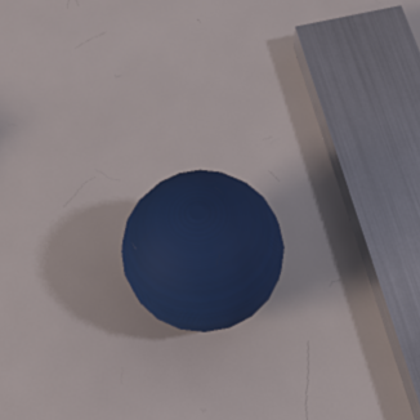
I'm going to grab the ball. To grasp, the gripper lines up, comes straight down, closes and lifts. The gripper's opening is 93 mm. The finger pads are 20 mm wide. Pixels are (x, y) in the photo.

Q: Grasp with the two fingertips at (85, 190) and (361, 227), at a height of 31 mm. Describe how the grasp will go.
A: It's held firmly, and lifts cleanly.
